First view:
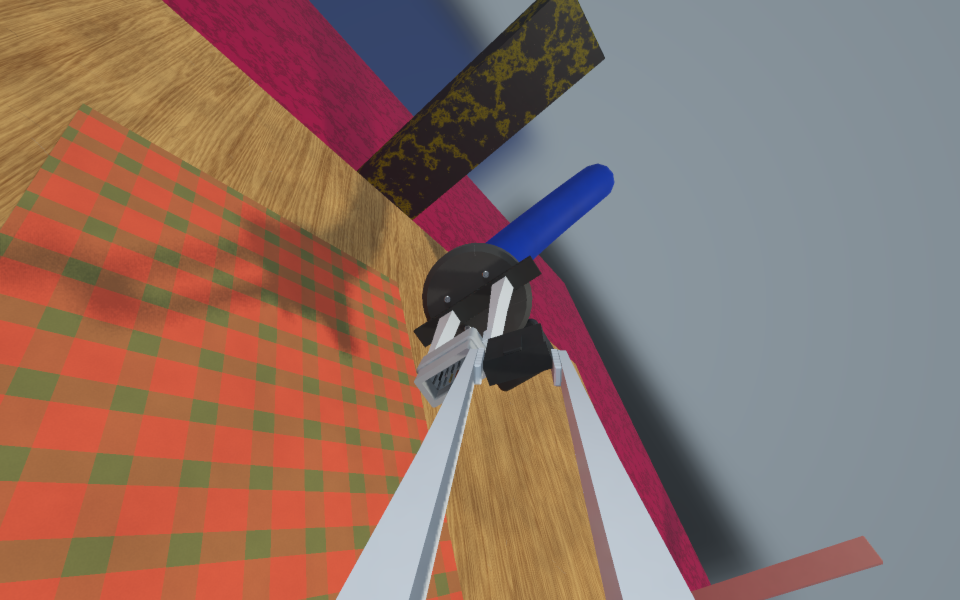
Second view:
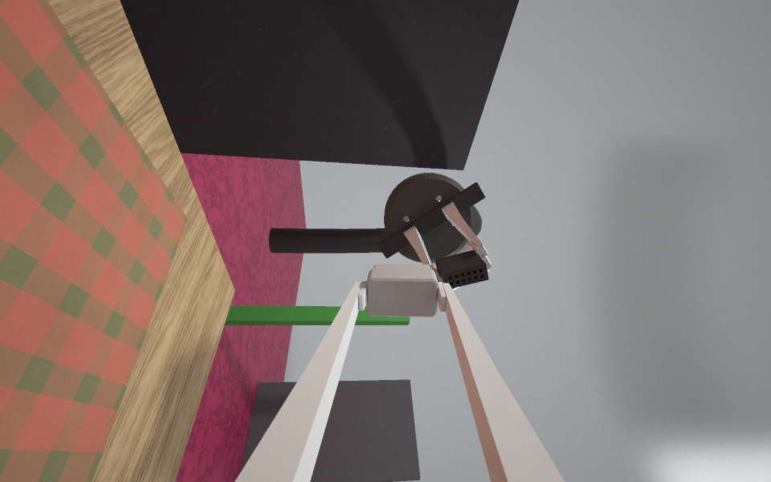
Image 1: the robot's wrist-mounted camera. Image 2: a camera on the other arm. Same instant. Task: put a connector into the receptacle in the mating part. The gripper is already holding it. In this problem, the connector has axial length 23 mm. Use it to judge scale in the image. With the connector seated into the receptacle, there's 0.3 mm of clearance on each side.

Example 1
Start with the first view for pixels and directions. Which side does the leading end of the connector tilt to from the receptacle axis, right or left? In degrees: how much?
1.2° right

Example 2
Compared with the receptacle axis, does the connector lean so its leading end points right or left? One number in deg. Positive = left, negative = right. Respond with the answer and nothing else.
-1.2

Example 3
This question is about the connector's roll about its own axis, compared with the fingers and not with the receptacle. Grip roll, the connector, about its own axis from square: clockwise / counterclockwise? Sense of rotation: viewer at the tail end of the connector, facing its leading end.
Counterclockwise

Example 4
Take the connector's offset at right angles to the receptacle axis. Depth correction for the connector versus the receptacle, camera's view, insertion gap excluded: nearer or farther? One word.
farther

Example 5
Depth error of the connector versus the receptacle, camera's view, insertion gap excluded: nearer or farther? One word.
nearer

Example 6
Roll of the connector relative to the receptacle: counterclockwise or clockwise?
Clockwise

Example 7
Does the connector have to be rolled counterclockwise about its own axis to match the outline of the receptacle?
Yes

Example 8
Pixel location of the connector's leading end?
(517, 340)

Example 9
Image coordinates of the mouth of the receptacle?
(450, 378)

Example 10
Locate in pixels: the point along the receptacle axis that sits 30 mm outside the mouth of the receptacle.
(437, 416)

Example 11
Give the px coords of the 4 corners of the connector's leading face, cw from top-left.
(488, 338), (540, 322), (547, 342), (495, 358)

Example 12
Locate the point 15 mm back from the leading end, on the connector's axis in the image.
(517, 355)

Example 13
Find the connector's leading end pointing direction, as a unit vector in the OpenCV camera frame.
[0.08, -0.26, 0.96]

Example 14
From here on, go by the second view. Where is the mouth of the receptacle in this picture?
(401, 278)

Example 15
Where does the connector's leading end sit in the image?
(466, 277)

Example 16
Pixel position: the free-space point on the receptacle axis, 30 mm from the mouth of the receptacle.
(401, 259)

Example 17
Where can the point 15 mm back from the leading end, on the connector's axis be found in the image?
(459, 266)

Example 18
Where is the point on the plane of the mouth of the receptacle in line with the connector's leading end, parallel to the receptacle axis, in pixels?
(466, 277)

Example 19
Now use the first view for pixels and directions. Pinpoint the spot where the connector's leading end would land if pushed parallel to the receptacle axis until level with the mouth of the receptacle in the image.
(517, 340)

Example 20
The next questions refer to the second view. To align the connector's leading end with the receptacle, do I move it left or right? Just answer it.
Left

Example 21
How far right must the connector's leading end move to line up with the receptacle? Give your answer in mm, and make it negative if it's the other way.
-30.1
